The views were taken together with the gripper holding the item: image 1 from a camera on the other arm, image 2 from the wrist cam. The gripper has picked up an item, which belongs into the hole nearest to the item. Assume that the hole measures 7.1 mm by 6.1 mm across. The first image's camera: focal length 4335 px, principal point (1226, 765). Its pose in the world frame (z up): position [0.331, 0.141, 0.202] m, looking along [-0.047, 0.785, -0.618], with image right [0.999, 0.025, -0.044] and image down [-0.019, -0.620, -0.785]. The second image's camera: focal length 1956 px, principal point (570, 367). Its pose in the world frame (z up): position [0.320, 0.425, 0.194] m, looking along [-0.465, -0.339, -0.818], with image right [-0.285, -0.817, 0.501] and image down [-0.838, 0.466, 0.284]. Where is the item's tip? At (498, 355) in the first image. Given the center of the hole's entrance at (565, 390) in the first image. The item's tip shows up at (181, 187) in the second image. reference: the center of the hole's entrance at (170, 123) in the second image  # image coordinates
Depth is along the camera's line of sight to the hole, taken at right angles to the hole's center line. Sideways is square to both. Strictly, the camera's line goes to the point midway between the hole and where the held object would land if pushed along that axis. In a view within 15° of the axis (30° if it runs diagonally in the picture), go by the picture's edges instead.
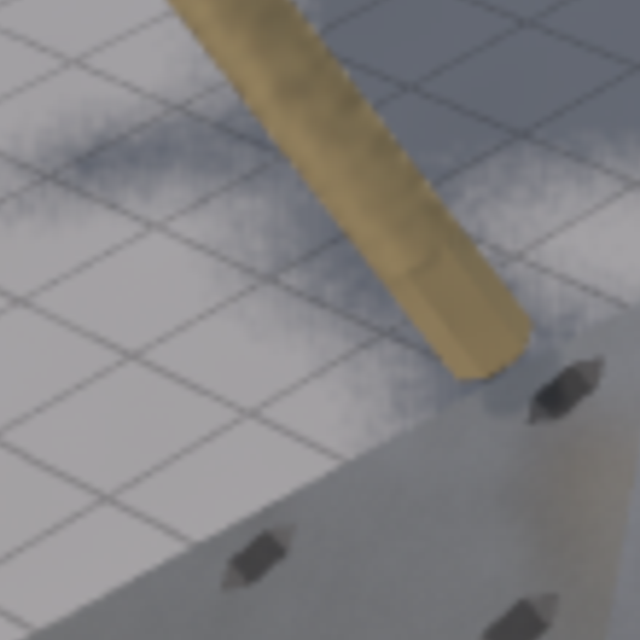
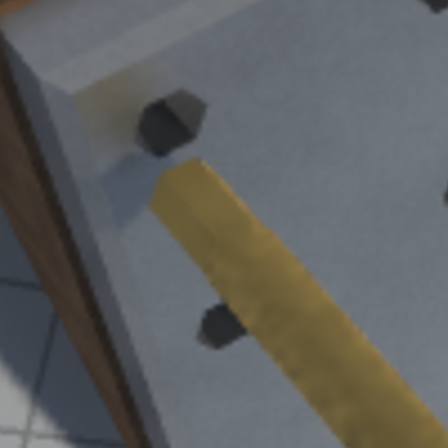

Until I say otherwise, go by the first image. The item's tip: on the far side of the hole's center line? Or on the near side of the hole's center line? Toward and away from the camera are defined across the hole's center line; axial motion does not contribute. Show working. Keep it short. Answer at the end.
The first image: tip at (498, 355), hole at (565, 390)
The second image: tip at (181, 187), hole at (170, 123)
Let g be the gap along the axis, d the offset away from the first image's camera, and s the offset to the right in the first image
s ≈ -2.0 mm
In the first image it looks 4.7 mm out along the axis: 0.92 g + 0.39 d = 4.7
In the second image it looks -2.7 mm across the axis (right is positive): -0.99 d - 0.17 s = -2.7
Solving: g = 3.8 mm, d = 3.1 mm
Answer: far side
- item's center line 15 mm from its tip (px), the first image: (371, 188)
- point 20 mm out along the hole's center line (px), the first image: (384, 173)
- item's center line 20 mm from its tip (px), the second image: (307, 334)
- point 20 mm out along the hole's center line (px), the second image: (297, 275)
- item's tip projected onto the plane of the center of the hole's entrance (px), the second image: (158, 159)
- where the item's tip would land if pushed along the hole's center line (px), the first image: (532, 395)
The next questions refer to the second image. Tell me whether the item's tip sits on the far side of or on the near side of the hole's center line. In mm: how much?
2.5 mm to the far side
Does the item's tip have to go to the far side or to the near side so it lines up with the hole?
near side
